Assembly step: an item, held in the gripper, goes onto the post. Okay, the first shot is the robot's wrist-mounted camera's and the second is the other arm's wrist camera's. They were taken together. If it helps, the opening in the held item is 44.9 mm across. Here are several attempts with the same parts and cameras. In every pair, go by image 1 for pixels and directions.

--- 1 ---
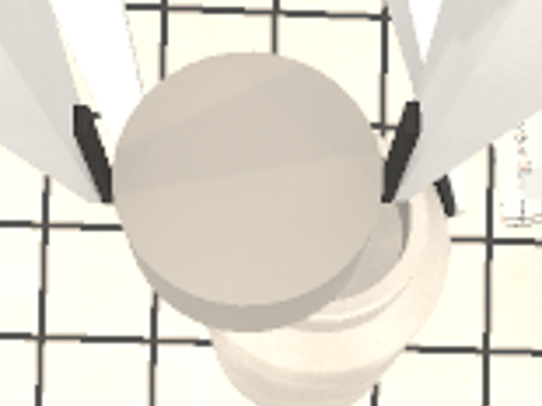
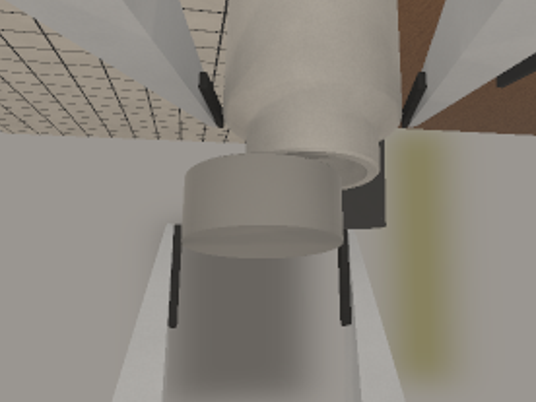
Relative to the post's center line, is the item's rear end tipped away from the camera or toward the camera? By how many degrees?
away, 2.0°
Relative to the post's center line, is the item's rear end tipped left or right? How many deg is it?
right, 0.9°
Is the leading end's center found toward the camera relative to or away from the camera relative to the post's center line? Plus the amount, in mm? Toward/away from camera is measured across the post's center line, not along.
toward, 1.9 mm
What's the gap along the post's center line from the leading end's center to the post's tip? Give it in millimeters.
3.4 mm

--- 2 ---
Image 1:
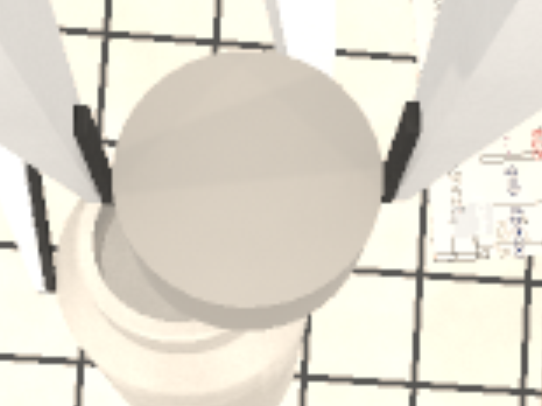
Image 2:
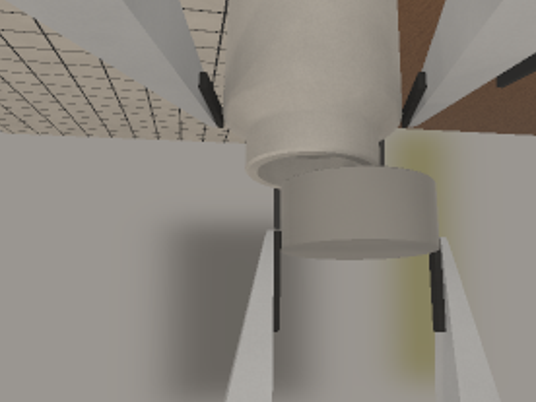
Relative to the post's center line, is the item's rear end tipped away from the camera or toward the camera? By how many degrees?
toward, 1.9°
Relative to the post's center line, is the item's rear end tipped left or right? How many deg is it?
right, 0.6°
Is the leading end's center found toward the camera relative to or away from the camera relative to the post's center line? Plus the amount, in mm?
away, 2.0 mm
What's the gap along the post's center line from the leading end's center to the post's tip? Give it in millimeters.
5.0 mm

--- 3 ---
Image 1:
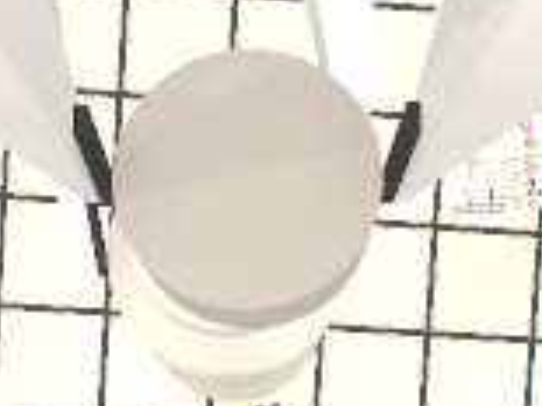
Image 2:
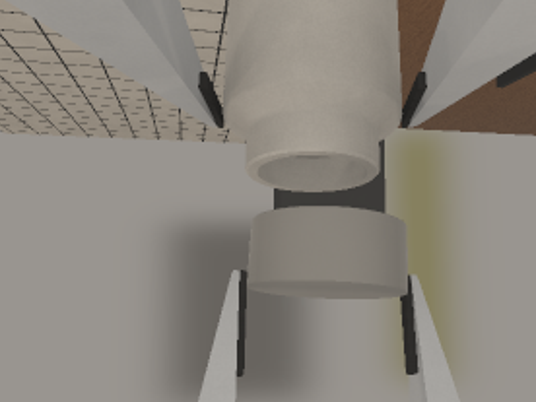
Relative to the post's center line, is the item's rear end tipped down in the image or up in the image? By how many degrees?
up, 0.8°
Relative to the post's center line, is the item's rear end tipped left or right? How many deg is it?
left, 2.5°
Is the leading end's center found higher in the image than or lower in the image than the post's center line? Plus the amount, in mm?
0.0 mm
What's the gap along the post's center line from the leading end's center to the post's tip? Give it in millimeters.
17.4 mm

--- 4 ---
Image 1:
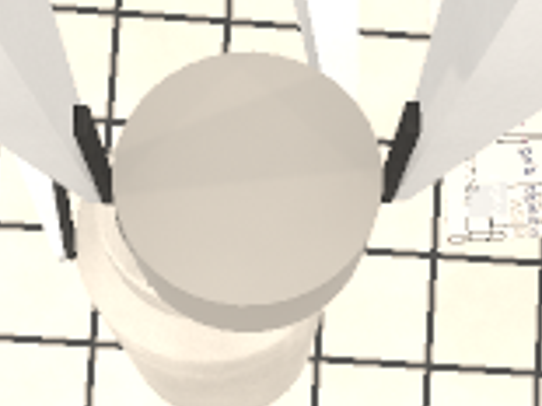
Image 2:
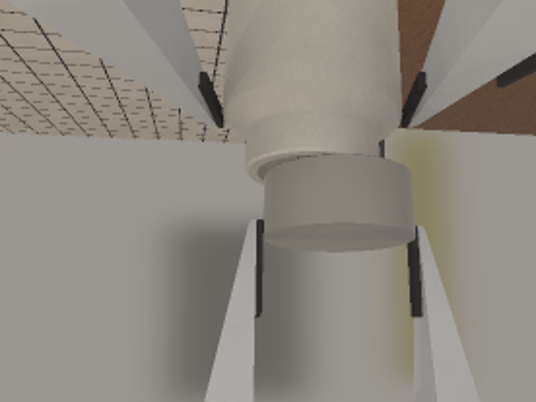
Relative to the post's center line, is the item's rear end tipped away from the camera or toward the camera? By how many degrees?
away, 0.3°
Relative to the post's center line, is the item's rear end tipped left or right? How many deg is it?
right, 0.3°
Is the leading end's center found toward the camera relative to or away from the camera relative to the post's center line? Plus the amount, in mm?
toward, 3.9 mm
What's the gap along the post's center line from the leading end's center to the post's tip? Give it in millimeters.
0.3 mm
